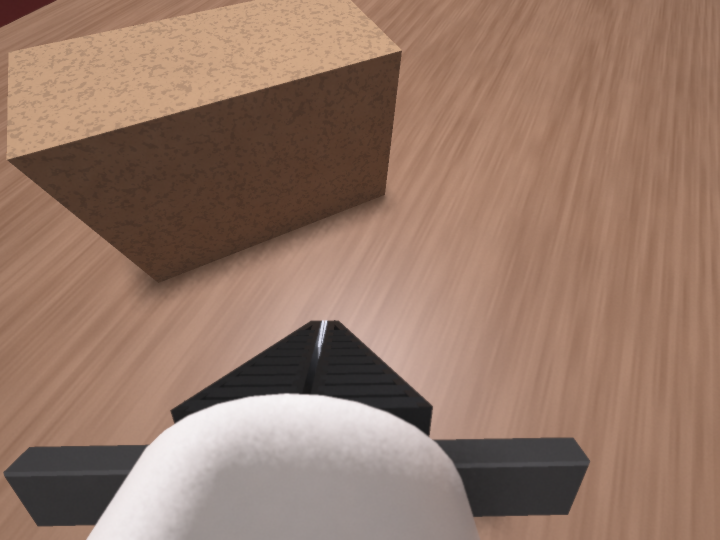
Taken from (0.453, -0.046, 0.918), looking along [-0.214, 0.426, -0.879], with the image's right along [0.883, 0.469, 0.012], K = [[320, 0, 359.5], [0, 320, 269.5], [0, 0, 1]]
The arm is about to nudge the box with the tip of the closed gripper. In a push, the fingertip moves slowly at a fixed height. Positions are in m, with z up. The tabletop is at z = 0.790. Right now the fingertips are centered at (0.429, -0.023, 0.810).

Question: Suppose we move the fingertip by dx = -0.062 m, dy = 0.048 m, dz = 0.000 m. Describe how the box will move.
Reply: It slides along with almost no turn.
